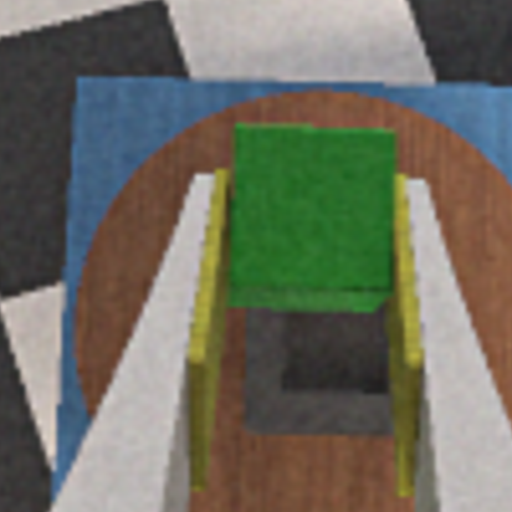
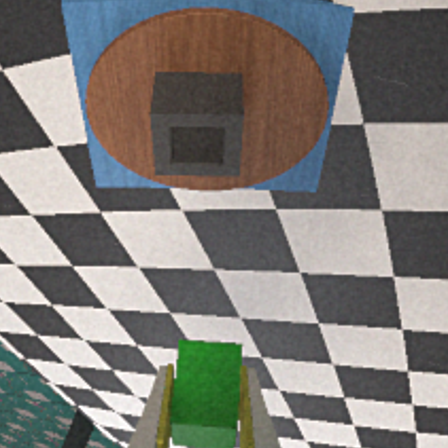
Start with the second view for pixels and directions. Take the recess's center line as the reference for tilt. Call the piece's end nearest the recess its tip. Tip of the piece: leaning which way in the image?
Right
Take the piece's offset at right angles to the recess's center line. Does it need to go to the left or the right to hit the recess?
left
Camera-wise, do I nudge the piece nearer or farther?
nearer
